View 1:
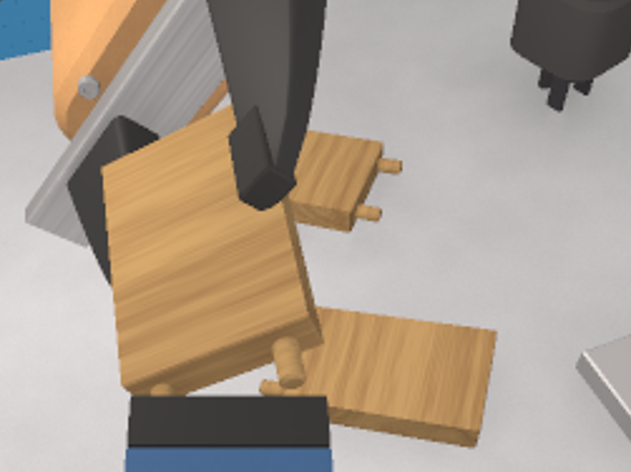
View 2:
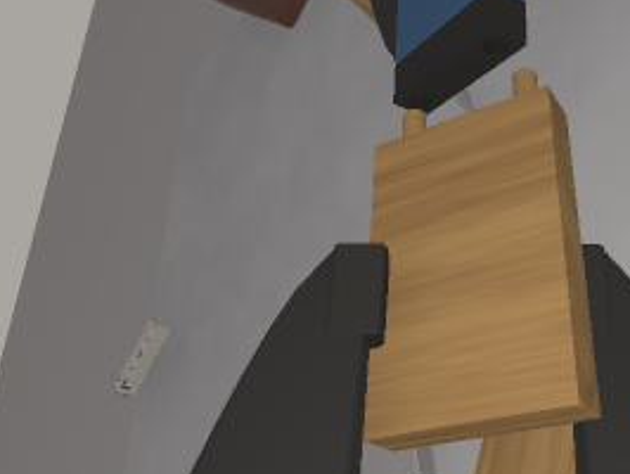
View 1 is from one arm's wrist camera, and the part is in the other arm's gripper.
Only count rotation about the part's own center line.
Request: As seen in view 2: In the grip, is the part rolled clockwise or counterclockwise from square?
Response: Counterclockwise

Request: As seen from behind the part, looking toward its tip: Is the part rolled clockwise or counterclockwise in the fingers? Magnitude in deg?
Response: Counterclockwise, 27.8°
